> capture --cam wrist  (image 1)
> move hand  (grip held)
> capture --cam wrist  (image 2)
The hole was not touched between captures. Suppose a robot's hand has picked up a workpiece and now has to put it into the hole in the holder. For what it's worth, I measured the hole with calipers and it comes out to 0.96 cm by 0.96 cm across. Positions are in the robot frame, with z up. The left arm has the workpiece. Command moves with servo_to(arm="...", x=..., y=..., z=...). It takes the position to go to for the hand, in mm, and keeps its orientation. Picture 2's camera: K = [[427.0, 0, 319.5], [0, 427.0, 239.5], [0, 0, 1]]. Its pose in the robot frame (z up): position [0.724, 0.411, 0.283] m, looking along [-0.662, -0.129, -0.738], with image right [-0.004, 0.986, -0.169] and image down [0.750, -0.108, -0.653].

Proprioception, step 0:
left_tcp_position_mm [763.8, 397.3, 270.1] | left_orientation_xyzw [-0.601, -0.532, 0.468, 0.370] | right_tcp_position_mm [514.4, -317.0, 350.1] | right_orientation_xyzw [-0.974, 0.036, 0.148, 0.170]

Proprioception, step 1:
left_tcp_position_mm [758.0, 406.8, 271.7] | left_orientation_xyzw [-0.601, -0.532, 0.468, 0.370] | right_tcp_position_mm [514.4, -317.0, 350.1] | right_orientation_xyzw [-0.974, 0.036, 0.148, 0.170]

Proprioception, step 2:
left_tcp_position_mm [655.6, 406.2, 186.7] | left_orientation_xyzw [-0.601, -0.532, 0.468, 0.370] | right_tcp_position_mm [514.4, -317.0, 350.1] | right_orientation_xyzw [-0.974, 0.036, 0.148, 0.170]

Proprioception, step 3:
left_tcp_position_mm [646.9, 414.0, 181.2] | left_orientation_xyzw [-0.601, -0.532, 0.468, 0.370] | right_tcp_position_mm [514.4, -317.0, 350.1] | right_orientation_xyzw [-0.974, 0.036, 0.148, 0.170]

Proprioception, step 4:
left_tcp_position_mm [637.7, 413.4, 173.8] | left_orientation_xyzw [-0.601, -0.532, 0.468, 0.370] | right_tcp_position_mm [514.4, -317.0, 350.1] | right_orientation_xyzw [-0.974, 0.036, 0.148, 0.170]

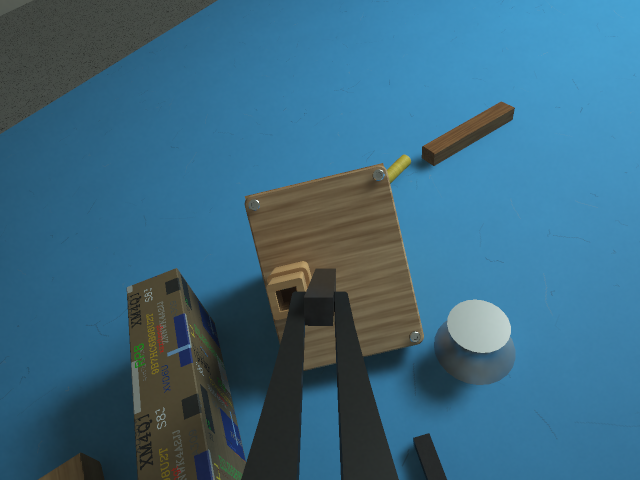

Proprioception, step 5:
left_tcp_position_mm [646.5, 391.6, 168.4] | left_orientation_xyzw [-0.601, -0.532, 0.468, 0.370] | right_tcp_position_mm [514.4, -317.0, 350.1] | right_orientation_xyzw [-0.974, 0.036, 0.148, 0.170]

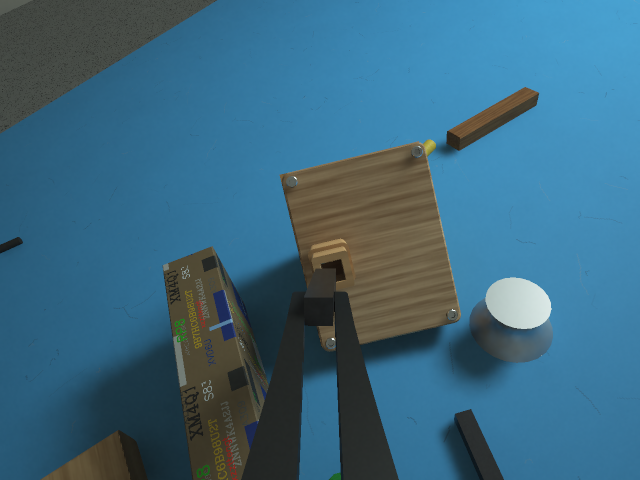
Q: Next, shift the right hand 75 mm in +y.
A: servo_to(arm="right", x=514.4, y=-242.0, z=350.1)
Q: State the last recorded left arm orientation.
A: [-0.601, -0.532, 0.468, 0.370]
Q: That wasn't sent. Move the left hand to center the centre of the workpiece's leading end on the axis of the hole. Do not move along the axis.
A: servo_to(arm="left", x=646.5, y=395.1, z=167.7)
